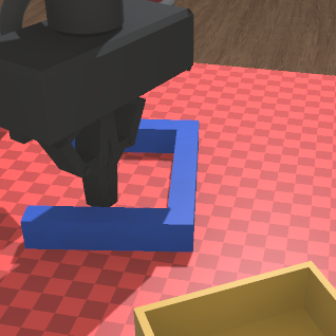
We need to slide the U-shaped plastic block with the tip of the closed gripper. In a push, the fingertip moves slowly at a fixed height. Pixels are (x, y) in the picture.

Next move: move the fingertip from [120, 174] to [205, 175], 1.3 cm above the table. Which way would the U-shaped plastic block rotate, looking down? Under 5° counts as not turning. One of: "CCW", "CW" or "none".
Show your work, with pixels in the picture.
In the picture, it goes mostly right.
The center of mass is at [143, 177].
The push's line passes through the center of mass.
Pushing right, through the center of mass, slides it with almost no turn.
Answer: none
